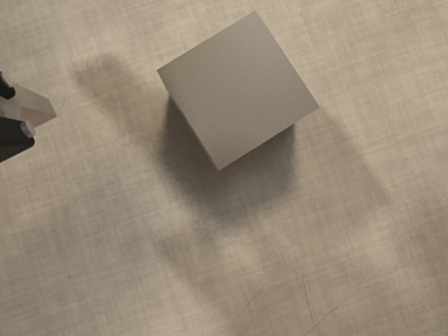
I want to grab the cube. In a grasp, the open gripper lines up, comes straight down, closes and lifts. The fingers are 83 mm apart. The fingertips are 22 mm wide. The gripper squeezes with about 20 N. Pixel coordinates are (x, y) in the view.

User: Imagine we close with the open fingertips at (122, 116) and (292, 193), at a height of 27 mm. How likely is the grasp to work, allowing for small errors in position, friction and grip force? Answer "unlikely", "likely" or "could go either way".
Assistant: unlikely
